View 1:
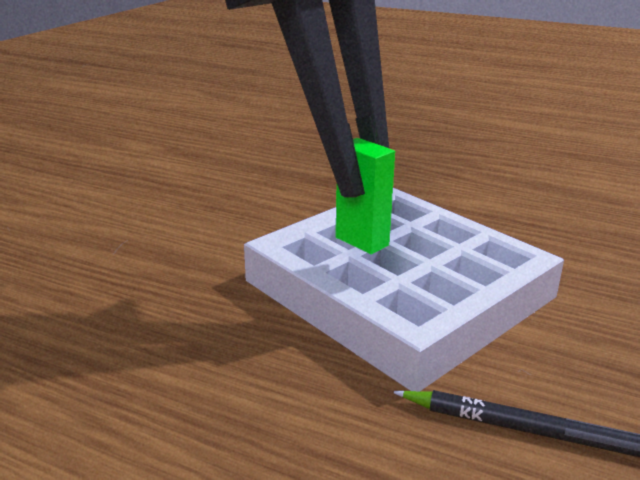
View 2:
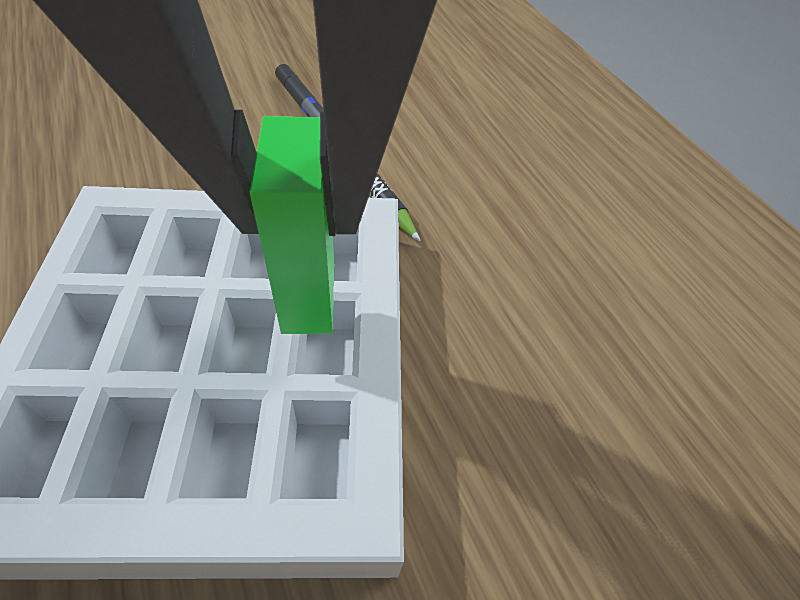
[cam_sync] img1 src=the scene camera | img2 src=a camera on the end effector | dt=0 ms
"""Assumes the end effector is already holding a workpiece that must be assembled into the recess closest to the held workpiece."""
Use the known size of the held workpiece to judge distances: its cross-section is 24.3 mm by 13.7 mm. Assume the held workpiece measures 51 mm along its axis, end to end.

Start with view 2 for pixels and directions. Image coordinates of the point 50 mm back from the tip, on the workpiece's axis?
[290, 153]
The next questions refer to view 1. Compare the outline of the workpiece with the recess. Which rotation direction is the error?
Counterclockwise
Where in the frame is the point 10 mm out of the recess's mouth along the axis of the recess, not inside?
[355, 257]
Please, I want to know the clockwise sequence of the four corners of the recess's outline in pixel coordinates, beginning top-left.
[324, 269], [348, 258], [386, 278], [362, 291]
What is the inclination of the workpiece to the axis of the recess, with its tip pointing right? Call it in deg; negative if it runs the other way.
0
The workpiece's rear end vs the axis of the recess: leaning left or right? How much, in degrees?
0 deg
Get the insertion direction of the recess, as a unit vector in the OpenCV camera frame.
[-0.01, 0.88, 0.47]
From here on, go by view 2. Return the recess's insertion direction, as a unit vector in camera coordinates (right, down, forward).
[-0.07, 0.60, 0.80]
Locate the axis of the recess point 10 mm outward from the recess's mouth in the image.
[324, 313]
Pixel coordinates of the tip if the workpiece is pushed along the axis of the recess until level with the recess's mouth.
[313, 331]
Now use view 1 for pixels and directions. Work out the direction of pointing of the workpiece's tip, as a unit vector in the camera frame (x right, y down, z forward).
[-0.01, 0.88, 0.47]
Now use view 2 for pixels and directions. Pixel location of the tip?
[309, 298]
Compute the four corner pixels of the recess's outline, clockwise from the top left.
[303, 296], [355, 297], [352, 371], [294, 370]
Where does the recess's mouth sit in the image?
[326, 332]
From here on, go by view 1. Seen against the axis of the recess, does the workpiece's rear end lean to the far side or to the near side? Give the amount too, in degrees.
0 deg
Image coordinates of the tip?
[362, 241]
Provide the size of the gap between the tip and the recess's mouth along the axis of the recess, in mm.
17.4 mm
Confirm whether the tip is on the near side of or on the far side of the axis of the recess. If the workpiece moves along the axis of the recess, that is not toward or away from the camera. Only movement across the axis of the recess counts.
far side
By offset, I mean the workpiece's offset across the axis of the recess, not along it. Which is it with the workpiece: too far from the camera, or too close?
Too far from the camera, 2.9 mm.
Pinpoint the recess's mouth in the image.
[355, 274]
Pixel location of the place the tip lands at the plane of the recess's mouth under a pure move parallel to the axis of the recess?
[361, 271]
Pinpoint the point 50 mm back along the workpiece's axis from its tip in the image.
[365, 148]
